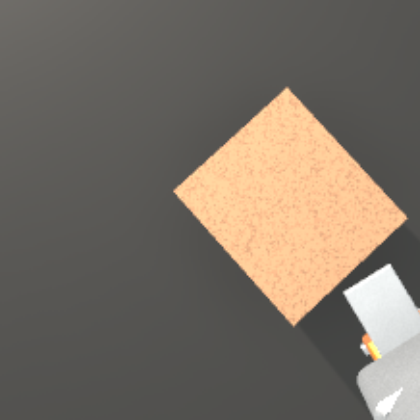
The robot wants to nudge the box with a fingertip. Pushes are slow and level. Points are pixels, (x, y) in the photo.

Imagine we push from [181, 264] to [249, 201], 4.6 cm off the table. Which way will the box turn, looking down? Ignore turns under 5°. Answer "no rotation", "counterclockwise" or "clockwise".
clockwise
